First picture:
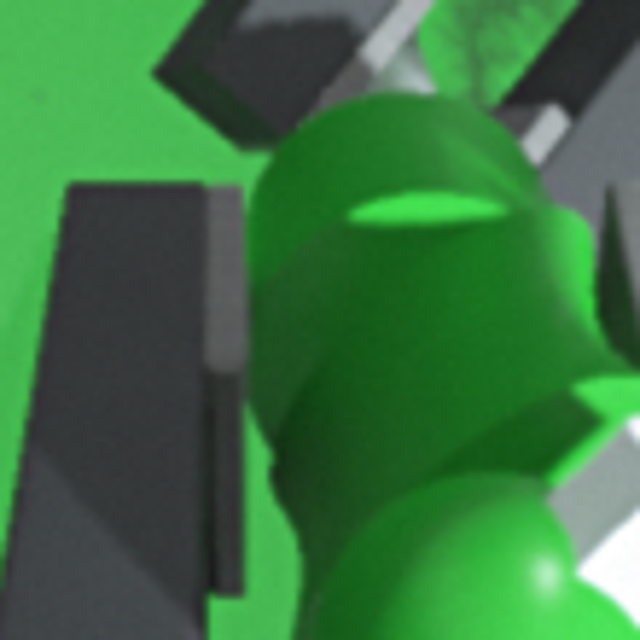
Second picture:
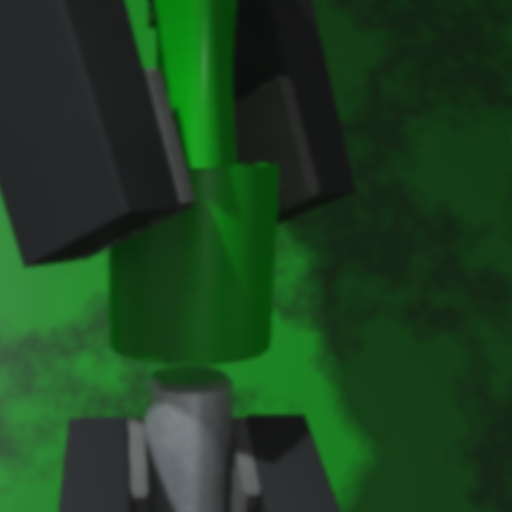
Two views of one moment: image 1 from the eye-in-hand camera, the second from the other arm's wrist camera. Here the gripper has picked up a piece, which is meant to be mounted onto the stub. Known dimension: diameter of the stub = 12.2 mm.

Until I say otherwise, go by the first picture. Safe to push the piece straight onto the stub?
Yes. It's lined up and straight, so slide it straight on.
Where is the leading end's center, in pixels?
(397, 238)
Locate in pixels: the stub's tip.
(392, 219)
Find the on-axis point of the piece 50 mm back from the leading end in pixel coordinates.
(477, 588)
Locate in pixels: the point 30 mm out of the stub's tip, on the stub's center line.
(430, 384)
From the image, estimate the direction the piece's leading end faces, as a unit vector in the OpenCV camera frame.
[0.03, -0.33, 0.94]
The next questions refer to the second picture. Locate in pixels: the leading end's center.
(189, 345)
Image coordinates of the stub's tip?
(188, 375)
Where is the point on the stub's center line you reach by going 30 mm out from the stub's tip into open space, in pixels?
(192, 145)
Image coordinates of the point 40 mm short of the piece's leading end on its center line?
(194, 21)
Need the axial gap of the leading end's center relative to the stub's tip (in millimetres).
4.2 mm
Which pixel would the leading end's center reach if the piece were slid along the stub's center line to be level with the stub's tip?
(188, 375)
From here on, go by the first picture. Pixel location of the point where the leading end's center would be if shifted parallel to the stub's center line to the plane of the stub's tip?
(392, 219)
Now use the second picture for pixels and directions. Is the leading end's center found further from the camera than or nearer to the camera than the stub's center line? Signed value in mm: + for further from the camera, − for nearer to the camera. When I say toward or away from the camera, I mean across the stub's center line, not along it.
0.0
